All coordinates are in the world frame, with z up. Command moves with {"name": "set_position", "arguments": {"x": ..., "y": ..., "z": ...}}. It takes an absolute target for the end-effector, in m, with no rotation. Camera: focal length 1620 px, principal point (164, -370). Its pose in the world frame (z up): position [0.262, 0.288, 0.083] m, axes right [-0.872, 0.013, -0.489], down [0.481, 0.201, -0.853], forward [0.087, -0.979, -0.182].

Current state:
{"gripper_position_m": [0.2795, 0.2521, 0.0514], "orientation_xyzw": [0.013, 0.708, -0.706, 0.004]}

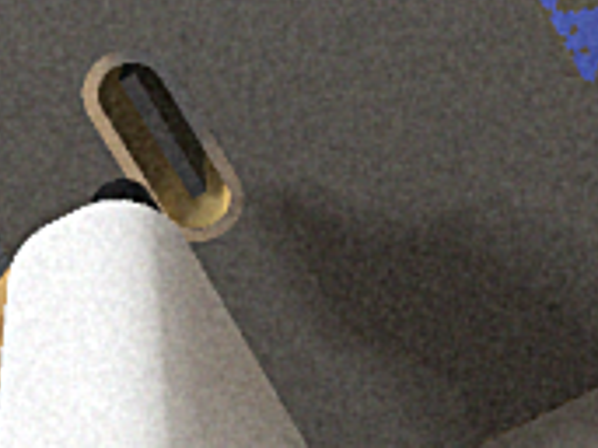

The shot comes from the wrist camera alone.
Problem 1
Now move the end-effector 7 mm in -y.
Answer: {"name": "set_position", "arguments": {"x": 0.2795, "y": 0.2451, "z": 0.0514}}
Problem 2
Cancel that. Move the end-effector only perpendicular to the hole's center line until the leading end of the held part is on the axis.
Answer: {"name": "set_position", "arguments": {"x": 0.2787, "y": 0.2521, "z": 0.0520}}
